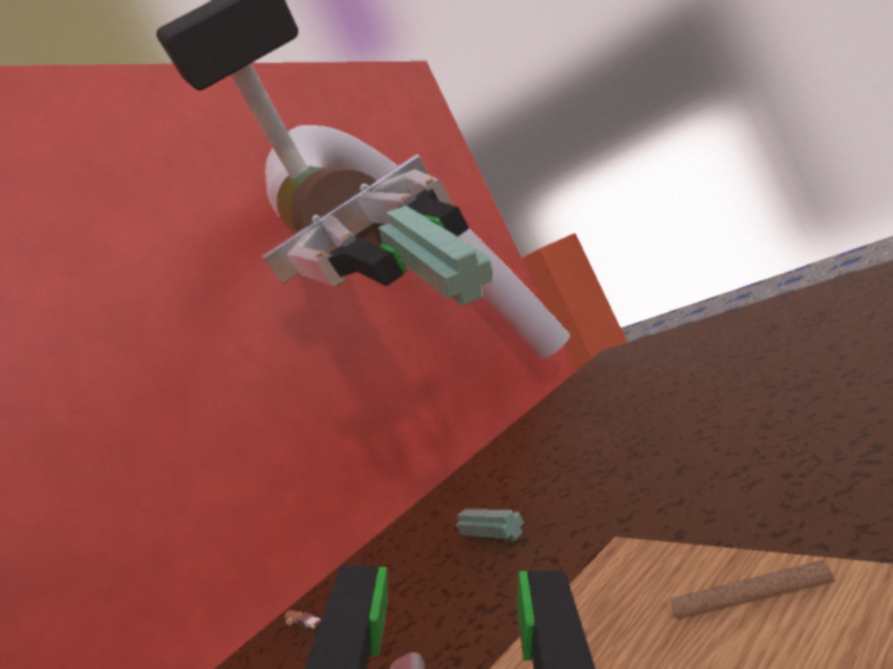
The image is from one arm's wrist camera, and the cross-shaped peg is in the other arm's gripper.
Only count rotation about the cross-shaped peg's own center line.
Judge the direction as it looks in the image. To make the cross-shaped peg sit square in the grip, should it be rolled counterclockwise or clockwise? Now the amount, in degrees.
Counterclockwise, 14 degrees
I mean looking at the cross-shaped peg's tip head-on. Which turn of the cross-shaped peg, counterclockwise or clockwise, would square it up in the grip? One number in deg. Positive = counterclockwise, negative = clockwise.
14
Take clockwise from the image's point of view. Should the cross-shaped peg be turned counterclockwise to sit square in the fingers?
Yes
